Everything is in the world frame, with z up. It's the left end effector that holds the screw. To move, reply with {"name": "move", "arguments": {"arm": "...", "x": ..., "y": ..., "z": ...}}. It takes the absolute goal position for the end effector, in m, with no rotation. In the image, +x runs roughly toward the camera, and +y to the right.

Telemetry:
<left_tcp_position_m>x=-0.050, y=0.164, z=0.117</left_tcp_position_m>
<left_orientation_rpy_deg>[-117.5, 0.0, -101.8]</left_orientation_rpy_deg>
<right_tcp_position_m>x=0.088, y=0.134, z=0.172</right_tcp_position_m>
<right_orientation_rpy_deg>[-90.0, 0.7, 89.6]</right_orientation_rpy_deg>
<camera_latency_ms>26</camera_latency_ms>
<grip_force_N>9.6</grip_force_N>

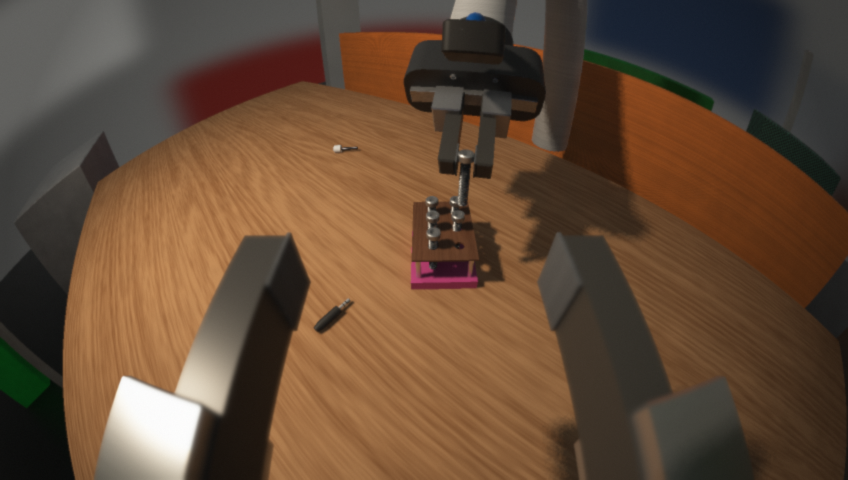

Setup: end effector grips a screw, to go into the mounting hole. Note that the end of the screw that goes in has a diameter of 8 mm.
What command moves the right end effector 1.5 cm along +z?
{"name": "move", "arguments": {"arm": "right", "x": 0.088, "y": 0.134, "z": 0.187}}
